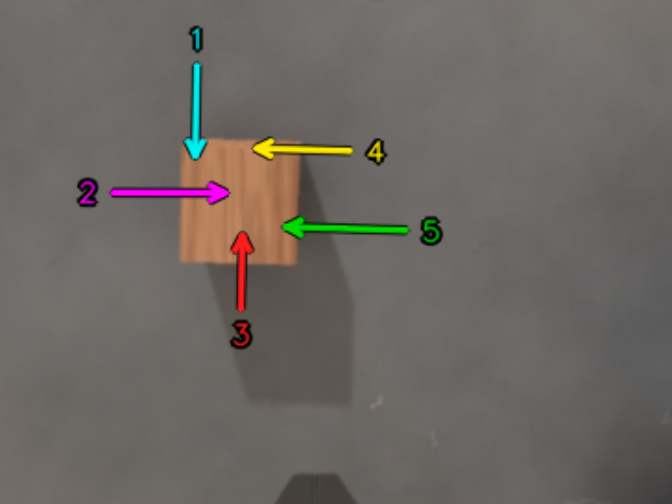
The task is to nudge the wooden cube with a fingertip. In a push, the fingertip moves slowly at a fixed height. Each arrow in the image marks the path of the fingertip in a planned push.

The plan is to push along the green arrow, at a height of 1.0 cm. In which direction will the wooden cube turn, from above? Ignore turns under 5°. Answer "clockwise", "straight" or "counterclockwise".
clockwise

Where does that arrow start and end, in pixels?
From [405, 230] to [286, 226]
